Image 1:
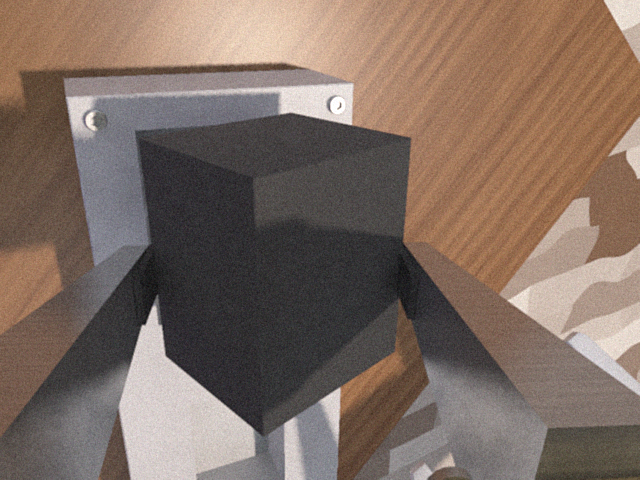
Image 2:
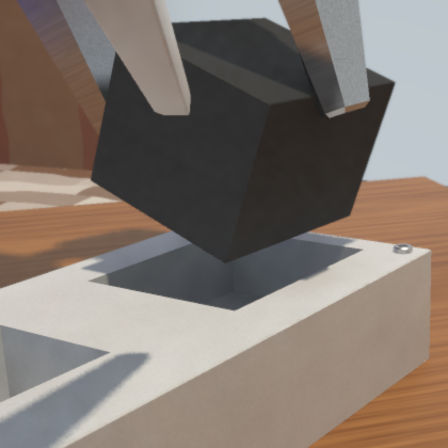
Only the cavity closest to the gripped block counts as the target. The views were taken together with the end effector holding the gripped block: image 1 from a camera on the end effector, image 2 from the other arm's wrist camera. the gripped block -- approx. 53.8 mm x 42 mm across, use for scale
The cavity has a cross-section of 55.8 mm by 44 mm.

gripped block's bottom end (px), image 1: (228, 231)
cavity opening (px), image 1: (229, 224)
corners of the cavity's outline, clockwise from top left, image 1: (134, 130), (302, 118), (301, 296), (158, 325)
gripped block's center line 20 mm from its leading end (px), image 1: (281, 256)
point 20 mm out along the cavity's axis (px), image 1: (250, 253)
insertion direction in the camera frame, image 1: [-0.41, -0.38, 0.83]
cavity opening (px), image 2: (232, 264)
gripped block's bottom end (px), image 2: (227, 199)
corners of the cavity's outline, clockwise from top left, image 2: (87, 281), (230, 229), (364, 249), (234, 311)
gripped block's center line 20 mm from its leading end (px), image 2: (247, 126)
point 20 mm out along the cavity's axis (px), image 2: (228, 185)
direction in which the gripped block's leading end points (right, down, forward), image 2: [-0.30, 0.83, 0.47]
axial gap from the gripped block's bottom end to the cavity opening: 15.2 mm
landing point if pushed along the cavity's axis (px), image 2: (230, 257)
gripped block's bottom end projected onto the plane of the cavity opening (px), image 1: (214, 210)

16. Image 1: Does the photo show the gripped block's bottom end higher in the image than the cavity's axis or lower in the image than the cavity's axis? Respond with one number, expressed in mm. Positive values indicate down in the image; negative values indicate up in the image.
-4.6

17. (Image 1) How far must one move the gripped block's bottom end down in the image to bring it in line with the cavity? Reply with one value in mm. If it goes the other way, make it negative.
+4.6

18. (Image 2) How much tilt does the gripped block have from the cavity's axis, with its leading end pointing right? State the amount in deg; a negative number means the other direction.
-17

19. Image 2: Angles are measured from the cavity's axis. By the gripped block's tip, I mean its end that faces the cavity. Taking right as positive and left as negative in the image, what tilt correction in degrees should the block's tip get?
17°
